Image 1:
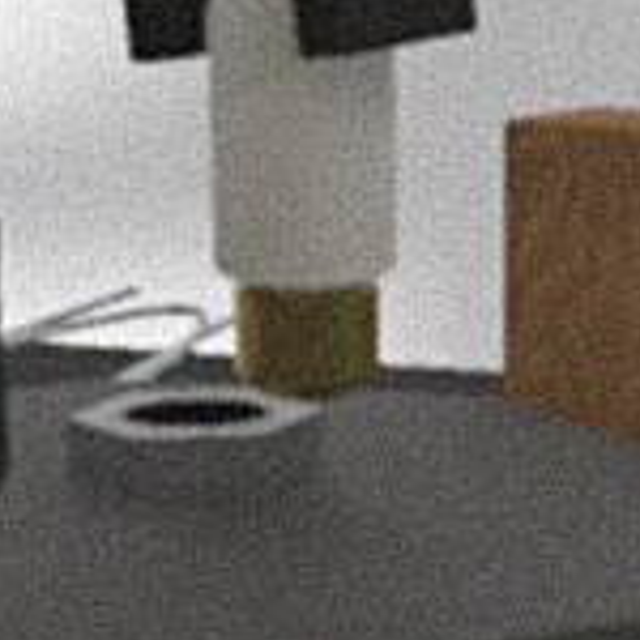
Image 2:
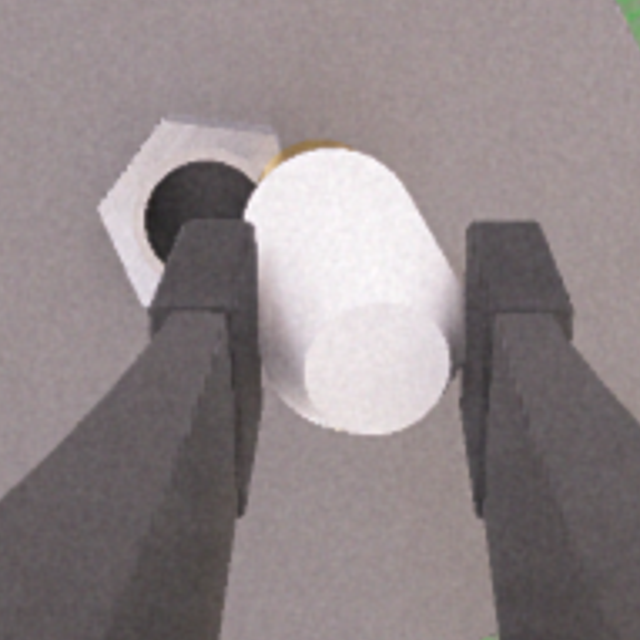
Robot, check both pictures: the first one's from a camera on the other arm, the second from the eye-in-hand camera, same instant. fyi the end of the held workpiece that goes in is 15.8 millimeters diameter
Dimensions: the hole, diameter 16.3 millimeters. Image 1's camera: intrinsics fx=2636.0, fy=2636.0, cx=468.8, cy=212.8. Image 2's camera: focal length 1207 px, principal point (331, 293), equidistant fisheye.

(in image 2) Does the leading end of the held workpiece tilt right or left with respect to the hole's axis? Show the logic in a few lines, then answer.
Leading end at (315, 195)
30 mm back along its center line: (348, 286)
If it were straight, that would be at (323, 263)
The difference has a component of 24.5 px right
At about 9.87 px/mm, that's 24.5 / 9.87 = 2.5 mm
Its rear end leans asin(2.5 / 30) = 5° that way, so its leading end points left
Final answer: Left
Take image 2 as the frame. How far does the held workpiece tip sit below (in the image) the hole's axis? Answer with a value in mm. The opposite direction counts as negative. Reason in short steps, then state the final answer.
Leading end at (315, 195), hole at (206, 221)
Gap along the axis ≈ 4.3 mm
Pushed straight in, it lands at (314, 187)
Its miss has a component of 33.0 px up in the image
Scale that way ≈ 7.6 px/mm
Offset = 33.0 / 7.6 = 4.3 mm
Final answer: -4.3
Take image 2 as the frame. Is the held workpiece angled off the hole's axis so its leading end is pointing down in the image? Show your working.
Leading end at (315, 195)
30 mm back along its center line: (348, 286)
If it were straight, that would be at (323, 263)
The difference has a component of 24.4 px down in the image
At about 9.5 px/mm, that's 24.4 / 9.5 = 2.6 mm
Its rear end leans asin(2.6 / 30) = 5° that way, so its leading end points up in the image
Final answer: No
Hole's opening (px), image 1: (194, 412)
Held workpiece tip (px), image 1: (308, 386)
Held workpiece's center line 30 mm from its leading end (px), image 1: (303, 118)
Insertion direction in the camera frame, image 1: [0.00, 0.99, 0.13]
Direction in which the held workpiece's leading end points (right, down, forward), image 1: [0.00, 0.97, 0.25]
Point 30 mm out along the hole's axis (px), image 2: (189, 293)
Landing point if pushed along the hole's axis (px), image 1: (308, 424)
